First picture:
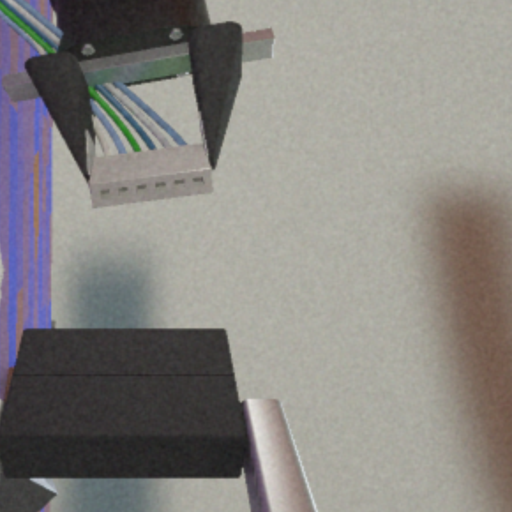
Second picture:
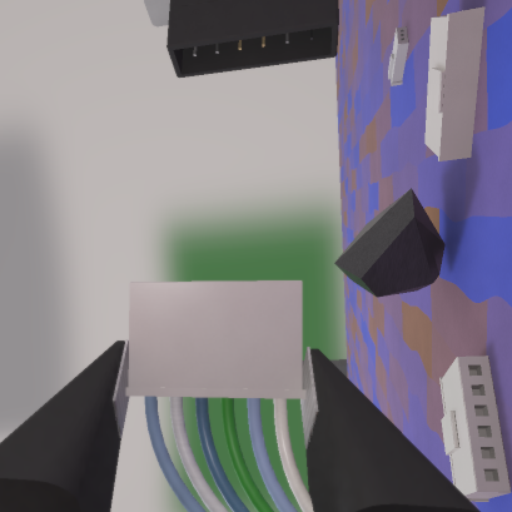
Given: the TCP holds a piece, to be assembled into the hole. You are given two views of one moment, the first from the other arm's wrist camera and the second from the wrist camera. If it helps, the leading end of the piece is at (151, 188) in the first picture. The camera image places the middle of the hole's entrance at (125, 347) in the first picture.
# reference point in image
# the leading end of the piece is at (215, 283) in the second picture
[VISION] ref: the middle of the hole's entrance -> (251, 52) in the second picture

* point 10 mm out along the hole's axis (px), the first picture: (126, 312)
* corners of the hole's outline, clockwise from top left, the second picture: (173, 50), (332, 26), (330, 54), (181, 74)
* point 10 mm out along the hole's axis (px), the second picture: (250, 85)
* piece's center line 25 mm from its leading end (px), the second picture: (214, 390)
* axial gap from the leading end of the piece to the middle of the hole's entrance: 63 mm
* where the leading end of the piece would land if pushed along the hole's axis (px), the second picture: (225, 56)
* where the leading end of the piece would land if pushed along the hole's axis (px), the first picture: (157, 348)

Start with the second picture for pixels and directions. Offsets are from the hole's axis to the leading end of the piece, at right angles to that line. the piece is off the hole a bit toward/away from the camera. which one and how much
away, 1 mm

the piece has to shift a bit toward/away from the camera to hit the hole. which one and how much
toward, 1 mm

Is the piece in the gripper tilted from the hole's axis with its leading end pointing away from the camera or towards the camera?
towards

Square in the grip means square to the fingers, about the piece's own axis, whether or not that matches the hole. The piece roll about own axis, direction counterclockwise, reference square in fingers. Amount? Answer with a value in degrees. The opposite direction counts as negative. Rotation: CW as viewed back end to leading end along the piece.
+2

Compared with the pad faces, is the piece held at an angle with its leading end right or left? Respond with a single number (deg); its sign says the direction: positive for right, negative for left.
-2

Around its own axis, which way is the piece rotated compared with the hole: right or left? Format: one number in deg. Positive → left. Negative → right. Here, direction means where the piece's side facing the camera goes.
-8

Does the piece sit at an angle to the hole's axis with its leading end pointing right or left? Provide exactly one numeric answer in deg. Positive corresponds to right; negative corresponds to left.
-2

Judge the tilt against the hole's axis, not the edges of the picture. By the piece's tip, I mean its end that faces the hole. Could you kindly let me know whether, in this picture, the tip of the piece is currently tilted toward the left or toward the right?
The tip is tilted toward the left.
